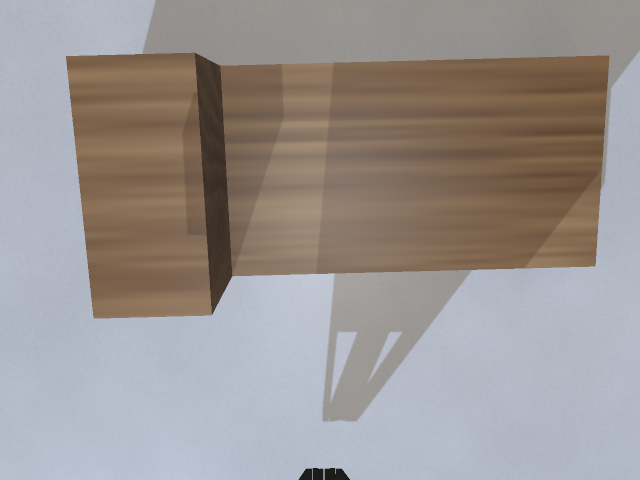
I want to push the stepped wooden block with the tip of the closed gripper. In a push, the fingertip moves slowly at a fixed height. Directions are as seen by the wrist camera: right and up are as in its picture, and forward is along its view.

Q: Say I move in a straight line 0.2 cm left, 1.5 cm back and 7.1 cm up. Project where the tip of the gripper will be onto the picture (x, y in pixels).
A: [316, 198]

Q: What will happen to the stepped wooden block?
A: It slides along with almost no turn.
